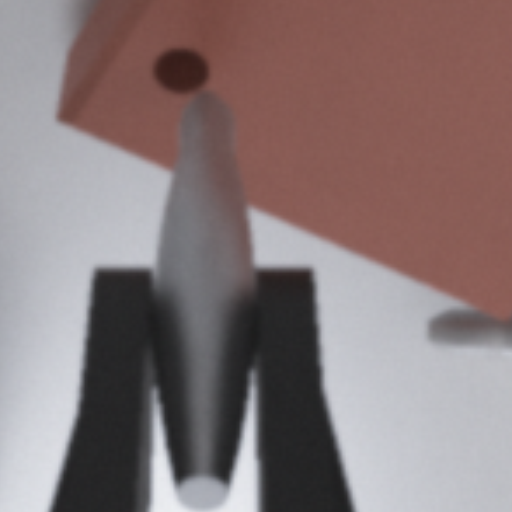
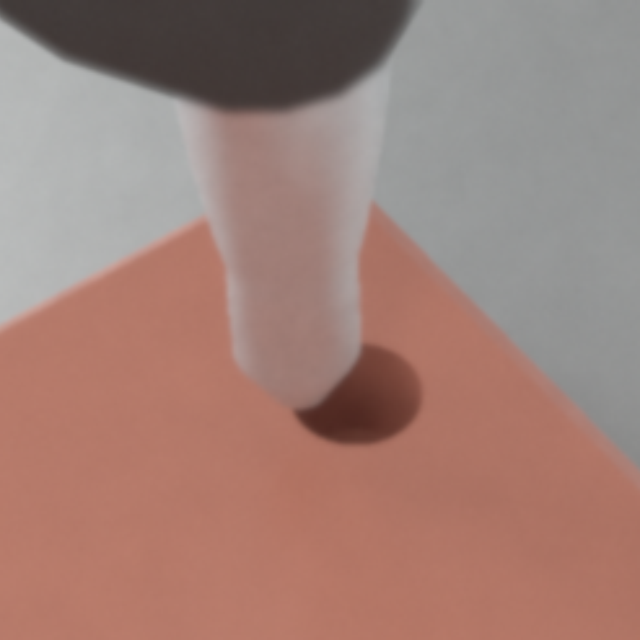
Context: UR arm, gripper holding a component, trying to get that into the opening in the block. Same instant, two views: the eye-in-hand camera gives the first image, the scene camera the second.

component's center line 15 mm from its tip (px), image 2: [284, 144]
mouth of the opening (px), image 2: [355, 393]
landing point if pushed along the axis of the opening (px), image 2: [299, 428]
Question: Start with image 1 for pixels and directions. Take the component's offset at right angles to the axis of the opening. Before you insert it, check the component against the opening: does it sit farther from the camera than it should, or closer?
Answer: Farther
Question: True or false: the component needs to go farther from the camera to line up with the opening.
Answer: False
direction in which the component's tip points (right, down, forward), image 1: [0.00, -0.50, 0.87]
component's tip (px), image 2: [299, 386]
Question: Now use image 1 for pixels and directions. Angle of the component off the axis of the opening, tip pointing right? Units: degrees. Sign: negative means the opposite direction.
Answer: -2
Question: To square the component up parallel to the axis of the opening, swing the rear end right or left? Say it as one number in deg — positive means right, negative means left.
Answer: -2
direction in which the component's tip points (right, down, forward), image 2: [0.08, 0.54, 0.84]
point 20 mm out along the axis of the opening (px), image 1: [169, 206]
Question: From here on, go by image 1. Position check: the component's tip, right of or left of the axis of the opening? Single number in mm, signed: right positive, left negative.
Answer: +2.8
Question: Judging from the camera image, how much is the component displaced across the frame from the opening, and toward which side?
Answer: 2.8 mm toward the right
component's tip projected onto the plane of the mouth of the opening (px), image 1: [208, 82]
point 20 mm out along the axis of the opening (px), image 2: [359, 63]
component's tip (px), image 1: [207, 99]
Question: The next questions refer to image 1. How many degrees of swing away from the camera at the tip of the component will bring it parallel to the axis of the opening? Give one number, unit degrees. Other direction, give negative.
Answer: +1
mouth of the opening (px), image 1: [181, 71]
